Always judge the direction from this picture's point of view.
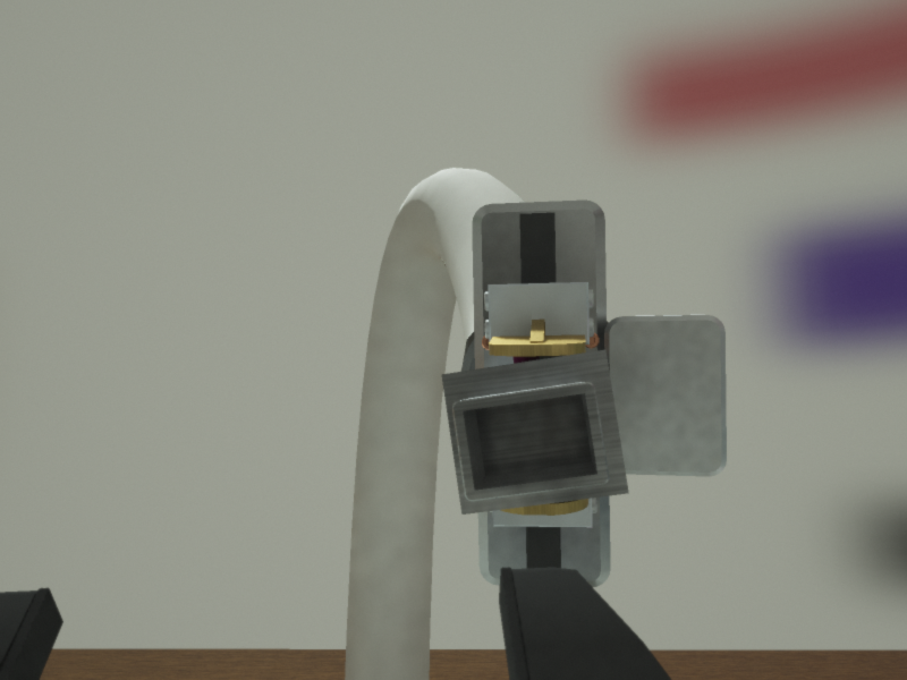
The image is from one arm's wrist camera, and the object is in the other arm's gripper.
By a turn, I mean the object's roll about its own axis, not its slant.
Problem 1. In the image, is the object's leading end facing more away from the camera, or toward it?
toward
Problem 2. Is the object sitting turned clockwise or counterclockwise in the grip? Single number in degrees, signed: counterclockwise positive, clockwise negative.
7.8
